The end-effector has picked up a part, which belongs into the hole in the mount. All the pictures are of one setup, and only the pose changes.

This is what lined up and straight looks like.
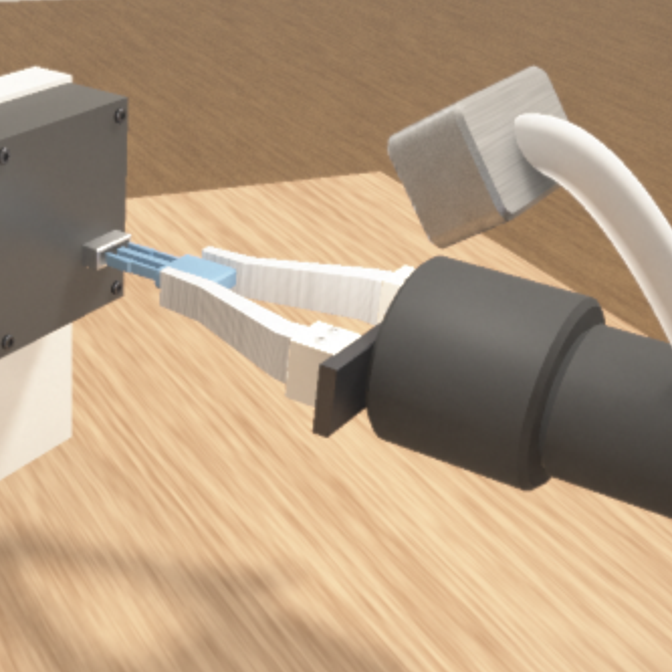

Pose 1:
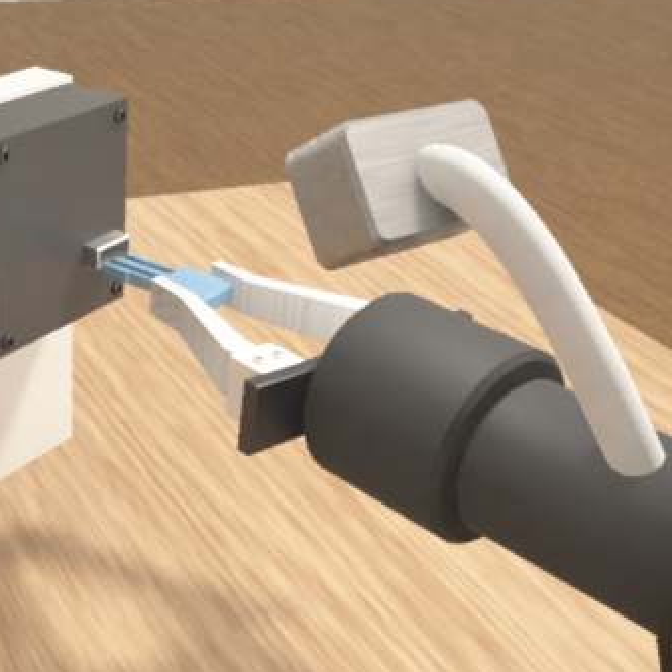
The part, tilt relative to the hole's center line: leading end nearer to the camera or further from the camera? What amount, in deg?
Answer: nearer, 2 degrees

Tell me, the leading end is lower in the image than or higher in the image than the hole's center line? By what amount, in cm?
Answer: lower, 0.39 cm

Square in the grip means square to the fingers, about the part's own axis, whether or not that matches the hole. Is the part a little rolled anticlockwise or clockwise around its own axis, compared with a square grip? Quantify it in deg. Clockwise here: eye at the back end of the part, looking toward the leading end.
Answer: 0 degrees
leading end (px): (115, 263)
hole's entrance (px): (114, 252)
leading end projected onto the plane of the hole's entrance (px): (115, 263)
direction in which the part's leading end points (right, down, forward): [-0.83, -0.33, 0.45]

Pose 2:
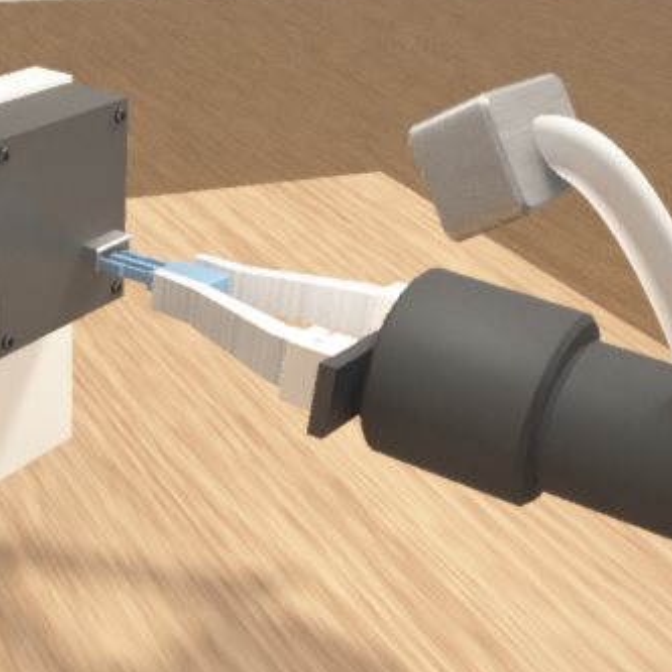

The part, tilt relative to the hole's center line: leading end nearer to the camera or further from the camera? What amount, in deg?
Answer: further, 2 degrees

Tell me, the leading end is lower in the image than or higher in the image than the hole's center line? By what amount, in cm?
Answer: lower, 0.30 cm

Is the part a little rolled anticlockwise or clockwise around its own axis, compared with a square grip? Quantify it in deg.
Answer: 0 degrees
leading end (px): (111, 259)
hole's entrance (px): (114, 252)
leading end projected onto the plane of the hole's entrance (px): (106, 258)
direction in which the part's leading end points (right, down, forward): [-0.81, -0.29, 0.51]

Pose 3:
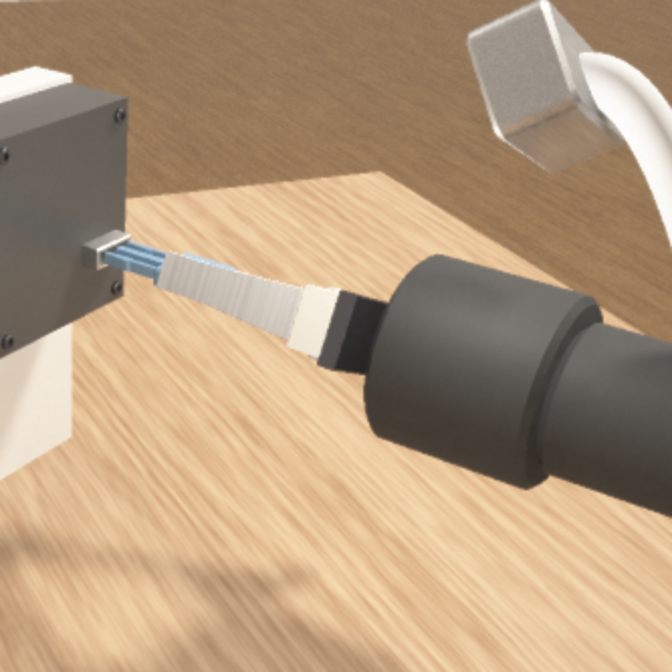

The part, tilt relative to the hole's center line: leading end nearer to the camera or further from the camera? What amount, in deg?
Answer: 0 degrees

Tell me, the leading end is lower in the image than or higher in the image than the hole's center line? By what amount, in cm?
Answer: higher, 0.03 cm

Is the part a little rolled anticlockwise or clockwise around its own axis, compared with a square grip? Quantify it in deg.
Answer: anticlockwise, 25 degrees
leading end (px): (117, 252)
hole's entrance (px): (114, 252)
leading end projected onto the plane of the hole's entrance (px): (114, 251)
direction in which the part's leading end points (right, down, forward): [-0.82, -0.31, 0.48]

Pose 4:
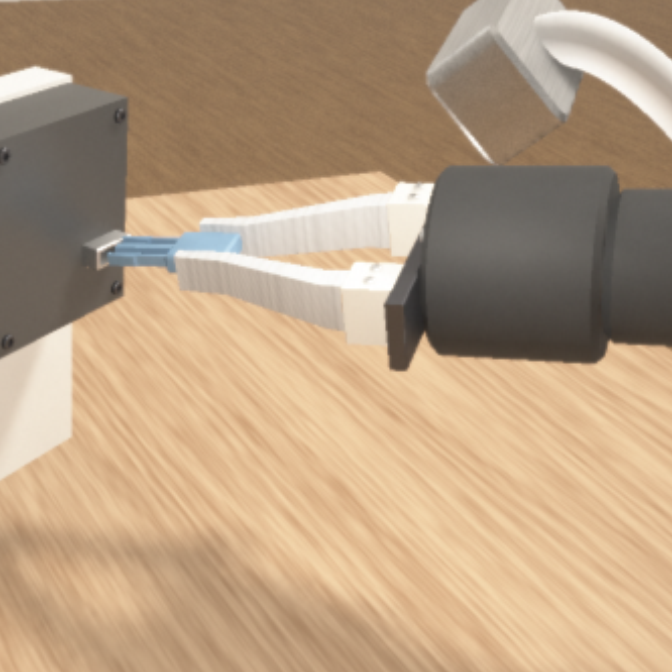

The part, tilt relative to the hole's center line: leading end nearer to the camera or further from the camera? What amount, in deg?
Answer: nearer, 8 degrees

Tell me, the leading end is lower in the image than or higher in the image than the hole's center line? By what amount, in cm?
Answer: higher, 0.08 cm

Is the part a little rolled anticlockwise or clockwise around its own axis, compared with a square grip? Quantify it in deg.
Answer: 0 degrees
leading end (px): (116, 250)
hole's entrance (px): (114, 252)
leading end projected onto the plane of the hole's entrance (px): (110, 248)
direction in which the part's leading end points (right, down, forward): [-0.92, -0.08, 0.38]

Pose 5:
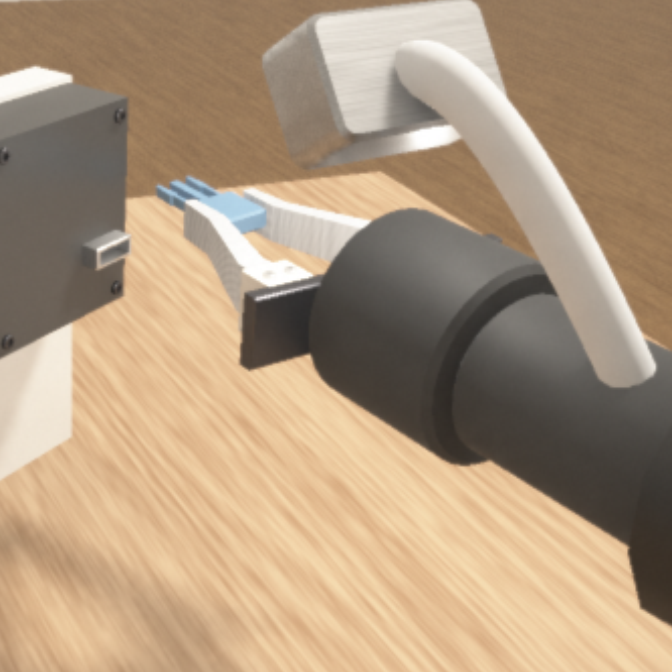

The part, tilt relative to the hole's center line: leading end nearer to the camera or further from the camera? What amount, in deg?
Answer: further, 19 degrees

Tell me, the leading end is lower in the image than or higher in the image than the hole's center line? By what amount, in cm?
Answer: higher, 2.94 cm

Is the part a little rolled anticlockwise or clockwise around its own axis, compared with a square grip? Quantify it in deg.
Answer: anticlockwise, 5 degrees
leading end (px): (173, 186)
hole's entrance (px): (114, 252)
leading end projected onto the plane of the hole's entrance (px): (162, 183)
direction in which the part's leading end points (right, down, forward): [-0.56, -0.43, 0.71]

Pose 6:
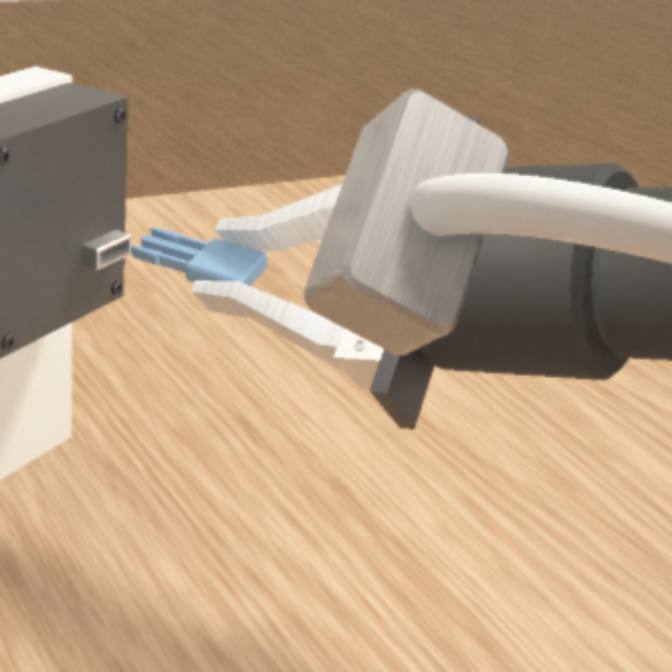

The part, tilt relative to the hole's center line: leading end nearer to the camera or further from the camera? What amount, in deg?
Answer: nearer, 6 degrees

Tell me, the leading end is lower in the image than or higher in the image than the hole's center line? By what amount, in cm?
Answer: higher, 0.67 cm

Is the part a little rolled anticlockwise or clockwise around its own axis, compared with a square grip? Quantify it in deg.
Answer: clockwise, 26 degrees
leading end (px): (142, 241)
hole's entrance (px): (114, 252)
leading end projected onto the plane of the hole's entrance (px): (114, 232)
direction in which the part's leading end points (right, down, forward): [-0.87, -0.31, 0.39]

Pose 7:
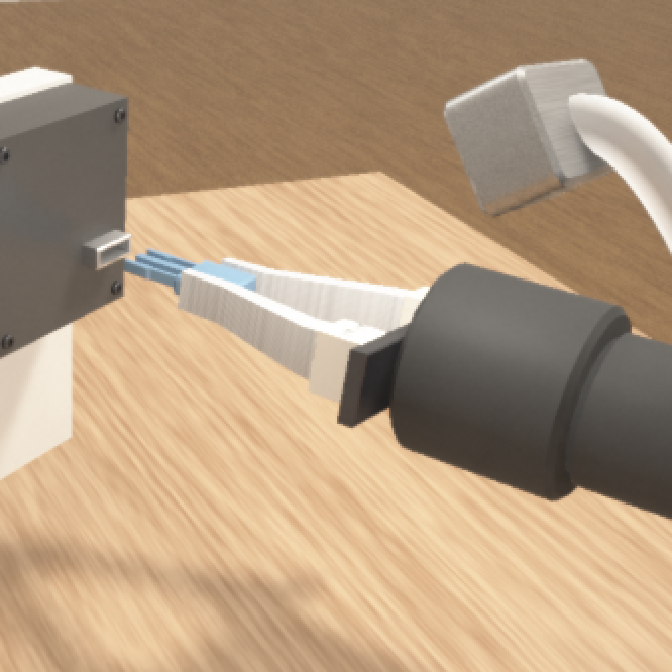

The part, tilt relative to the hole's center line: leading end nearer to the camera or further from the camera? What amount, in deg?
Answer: 0 degrees

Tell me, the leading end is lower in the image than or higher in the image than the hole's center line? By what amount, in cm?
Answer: lower, 0.02 cm

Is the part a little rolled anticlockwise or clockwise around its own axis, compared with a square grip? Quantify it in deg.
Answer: anticlockwise, 8 degrees
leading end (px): (136, 259)
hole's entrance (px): (114, 252)
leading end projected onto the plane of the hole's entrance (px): (114, 252)
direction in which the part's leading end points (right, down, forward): [-0.82, -0.31, 0.48]
